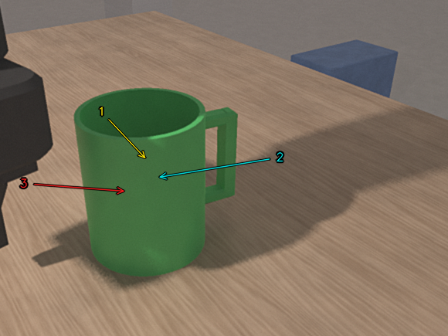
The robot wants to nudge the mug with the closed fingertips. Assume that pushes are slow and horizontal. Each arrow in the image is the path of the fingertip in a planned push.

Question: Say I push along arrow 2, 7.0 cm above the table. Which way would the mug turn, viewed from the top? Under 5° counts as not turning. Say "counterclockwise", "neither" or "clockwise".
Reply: clockwise
